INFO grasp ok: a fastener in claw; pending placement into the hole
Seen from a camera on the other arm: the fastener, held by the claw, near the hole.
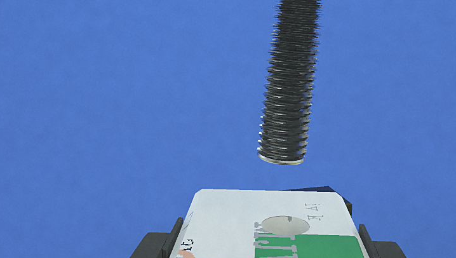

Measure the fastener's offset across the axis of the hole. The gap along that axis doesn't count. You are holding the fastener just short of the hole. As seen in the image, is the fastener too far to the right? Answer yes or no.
No

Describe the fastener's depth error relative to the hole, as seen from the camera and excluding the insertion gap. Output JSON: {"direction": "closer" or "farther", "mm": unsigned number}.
{"direction": "closer", "mm": 2.9}

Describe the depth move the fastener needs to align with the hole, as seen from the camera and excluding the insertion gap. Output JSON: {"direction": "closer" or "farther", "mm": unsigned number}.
{"direction": "farther", "mm": 2.9}

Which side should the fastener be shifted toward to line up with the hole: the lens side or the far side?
the far side

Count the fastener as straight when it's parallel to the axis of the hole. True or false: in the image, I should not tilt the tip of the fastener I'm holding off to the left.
True

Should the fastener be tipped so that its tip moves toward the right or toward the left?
Its tip should move toward the right.
